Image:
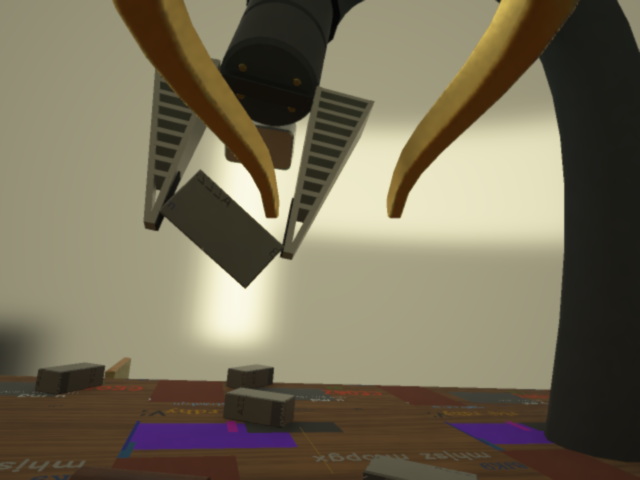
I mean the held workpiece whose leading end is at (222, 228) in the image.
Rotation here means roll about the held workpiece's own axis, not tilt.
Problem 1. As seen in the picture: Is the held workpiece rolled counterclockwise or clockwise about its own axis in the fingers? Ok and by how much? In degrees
30 deg clockwise

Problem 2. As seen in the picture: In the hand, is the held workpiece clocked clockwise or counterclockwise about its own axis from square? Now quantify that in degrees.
30 deg clockwise

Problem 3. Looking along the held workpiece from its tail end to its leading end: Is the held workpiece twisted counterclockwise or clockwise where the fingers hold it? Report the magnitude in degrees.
30 deg counterclockwise

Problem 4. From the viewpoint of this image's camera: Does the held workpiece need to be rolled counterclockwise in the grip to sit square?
yes
